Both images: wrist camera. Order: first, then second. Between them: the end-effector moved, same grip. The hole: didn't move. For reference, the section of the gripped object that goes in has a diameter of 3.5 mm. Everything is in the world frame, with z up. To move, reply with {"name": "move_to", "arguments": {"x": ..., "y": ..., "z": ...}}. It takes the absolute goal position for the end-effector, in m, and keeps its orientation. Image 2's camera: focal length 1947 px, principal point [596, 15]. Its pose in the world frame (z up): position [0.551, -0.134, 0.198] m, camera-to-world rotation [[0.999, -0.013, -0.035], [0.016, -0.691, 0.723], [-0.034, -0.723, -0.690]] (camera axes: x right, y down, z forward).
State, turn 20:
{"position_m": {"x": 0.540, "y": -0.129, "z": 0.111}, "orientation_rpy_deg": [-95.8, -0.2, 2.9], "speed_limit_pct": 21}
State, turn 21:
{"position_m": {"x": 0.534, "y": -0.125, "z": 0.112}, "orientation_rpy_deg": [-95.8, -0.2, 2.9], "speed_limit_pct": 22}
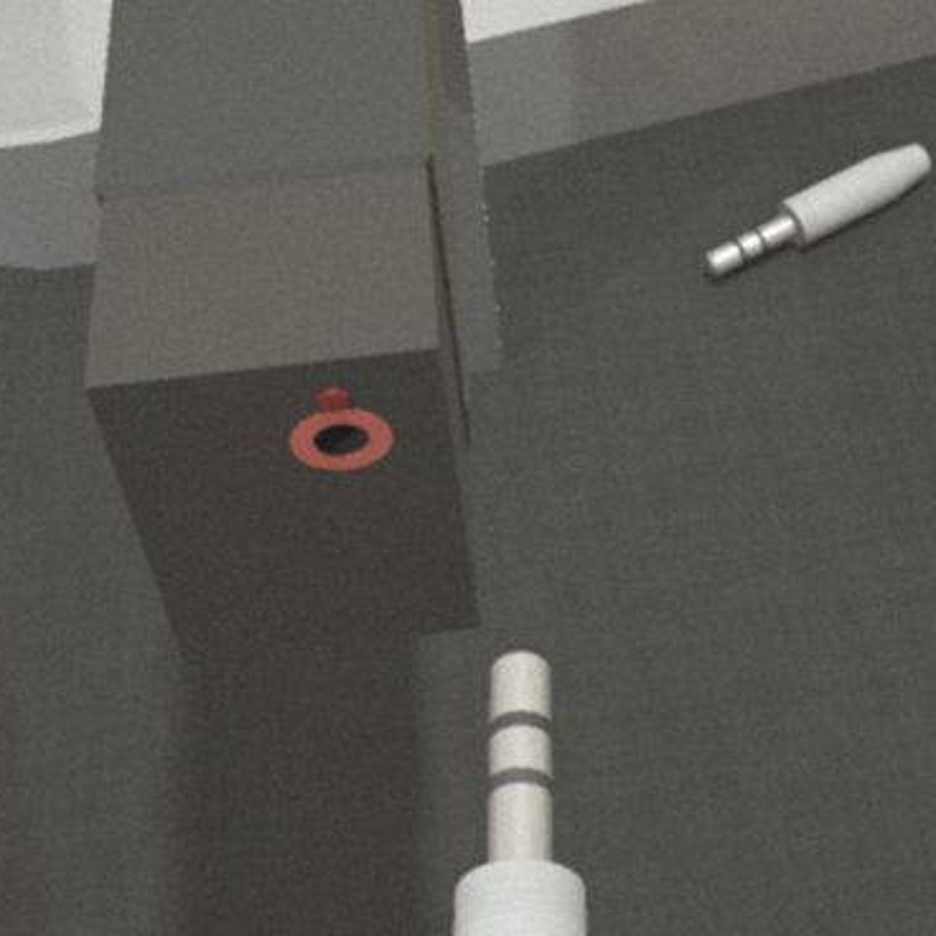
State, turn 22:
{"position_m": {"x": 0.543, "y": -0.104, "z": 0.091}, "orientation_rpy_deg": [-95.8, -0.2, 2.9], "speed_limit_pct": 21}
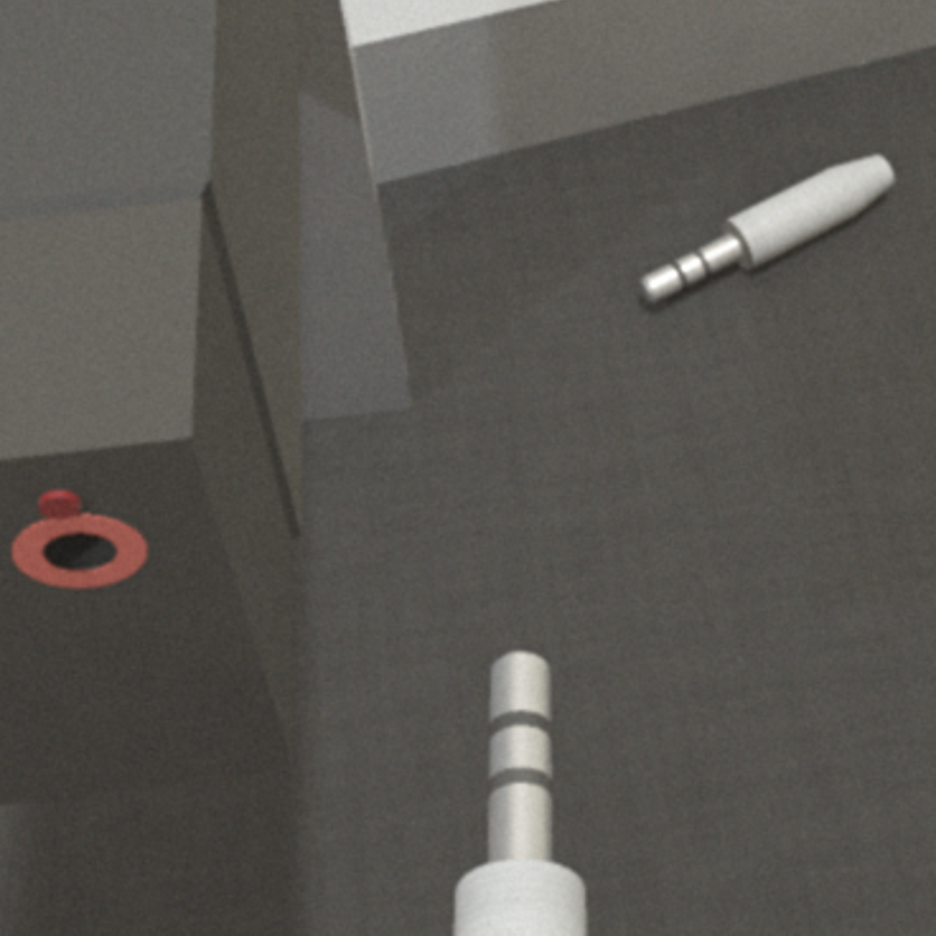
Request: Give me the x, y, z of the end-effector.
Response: {"x": 0.543, "y": -0.104, "z": 0.091}
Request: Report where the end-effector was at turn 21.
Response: {"x": 0.534, "y": -0.125, "z": 0.112}
